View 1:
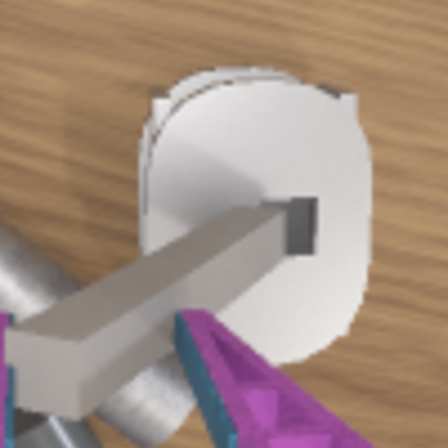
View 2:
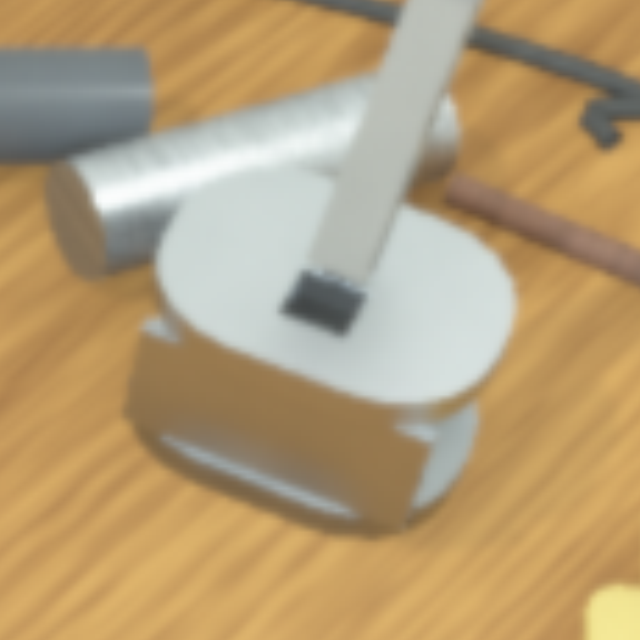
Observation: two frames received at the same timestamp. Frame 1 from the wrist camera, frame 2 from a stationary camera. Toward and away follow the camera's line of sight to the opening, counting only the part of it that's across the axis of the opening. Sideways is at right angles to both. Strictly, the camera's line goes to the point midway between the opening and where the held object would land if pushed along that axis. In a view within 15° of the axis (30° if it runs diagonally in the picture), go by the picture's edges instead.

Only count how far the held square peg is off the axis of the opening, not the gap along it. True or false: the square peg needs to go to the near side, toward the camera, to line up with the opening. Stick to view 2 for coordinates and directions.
True
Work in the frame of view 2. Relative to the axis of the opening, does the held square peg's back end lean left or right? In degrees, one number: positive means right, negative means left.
5
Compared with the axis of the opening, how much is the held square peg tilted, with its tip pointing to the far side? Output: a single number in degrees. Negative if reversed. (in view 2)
-26
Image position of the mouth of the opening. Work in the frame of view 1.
[287, 227]
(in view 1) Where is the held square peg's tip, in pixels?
[259, 233]
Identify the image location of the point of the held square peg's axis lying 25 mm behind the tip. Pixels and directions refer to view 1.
[214, 264]
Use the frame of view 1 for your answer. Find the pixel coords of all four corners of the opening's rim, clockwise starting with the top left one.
[259, 200], [317, 198], [315, 254], [258, 256]
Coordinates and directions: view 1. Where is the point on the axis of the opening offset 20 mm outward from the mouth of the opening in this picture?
[308, 254]
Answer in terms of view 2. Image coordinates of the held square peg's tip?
[340, 264]
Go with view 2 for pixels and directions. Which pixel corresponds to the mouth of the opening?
[323, 302]
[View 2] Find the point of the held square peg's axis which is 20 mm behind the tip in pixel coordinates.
[383, 156]
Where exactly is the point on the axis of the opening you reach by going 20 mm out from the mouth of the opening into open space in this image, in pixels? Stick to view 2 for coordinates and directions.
[346, 220]
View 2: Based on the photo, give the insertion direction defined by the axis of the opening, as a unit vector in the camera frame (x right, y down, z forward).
[0.01, 0.65, 0.76]
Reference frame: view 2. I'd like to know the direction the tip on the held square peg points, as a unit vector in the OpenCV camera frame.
[-0.23, 0.87, 0.44]
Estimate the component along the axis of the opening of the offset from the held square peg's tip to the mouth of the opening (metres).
0.0036
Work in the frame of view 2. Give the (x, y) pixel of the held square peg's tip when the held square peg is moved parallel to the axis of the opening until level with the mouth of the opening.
[336, 278]
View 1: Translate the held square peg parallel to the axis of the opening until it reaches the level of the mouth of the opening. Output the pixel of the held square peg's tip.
[256, 229]
